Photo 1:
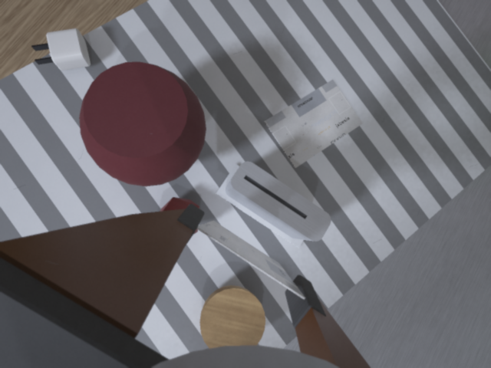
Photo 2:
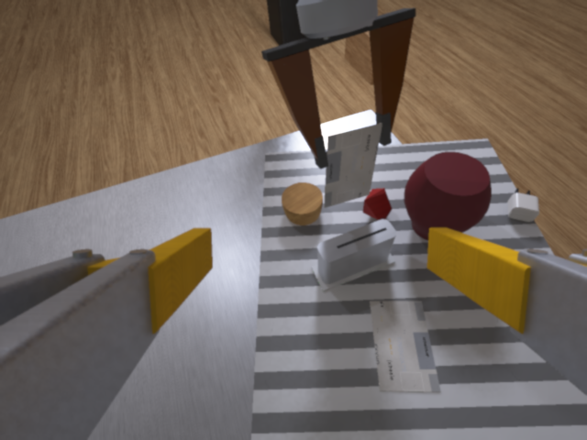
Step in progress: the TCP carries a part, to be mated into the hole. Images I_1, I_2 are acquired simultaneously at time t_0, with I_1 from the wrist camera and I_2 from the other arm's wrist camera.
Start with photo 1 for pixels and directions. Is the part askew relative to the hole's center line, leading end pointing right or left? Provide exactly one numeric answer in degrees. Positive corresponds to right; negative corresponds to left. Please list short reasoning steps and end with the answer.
Leading end at x=246, y=242
50 mm back along its center line: x=247, y=251
If it were straight, that would be at x=259, y=247
The difference has a component of 12.0 px left
At about 1.85 px/mm, that's 12.0 / 1.85 = 6.5 mm
Its back end leans asin(6.5 / 50) = 7° that way, so its leading end points right
So: 7
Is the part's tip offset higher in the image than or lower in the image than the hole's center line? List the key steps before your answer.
Leading end at x=246, y=242, hole at x=275, y=197
Gap along the axis ≈ 12.4 mm
Pushed straight in, it lands at x=243, y=241
Its miss has a component of 44.4 px down in the image
Scale that way ≈ 1.35 px/mm
Offset = 44.4 / 1.35 = 32.9 mm
So: Lower
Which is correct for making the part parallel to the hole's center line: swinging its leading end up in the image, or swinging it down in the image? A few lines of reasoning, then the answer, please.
Leading end at x=246, y=242
50 mm back along its center line: x=247, y=251
If it were straight, that would be at x=259, y=247
The difference has a component of 4.5 px down in the image
At about 1.91 px/mm, that's 4.5 / 1.91 = 2.4 mm
Its back end leans asin(2.4 / 50) = 3° that way, so its leading end points up in the image
So: Down
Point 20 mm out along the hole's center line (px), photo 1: x=282, y=194
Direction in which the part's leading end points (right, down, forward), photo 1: [-0.02, 0.09, 1.00]
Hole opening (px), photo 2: x=362, y=237
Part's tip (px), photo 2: x=347, y=201
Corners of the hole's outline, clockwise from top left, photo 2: x=336, y=246, x=385, y=227, x=387, y=229, x=337, y=248
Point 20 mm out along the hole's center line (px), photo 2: x=364, y=226
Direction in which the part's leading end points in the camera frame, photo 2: [0.03, 0.70, 0.72]
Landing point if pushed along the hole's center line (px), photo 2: x=346, y=208
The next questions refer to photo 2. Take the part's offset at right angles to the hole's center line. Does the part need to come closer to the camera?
Yes.
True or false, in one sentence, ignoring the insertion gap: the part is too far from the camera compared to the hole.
True, it is too far from the camera.
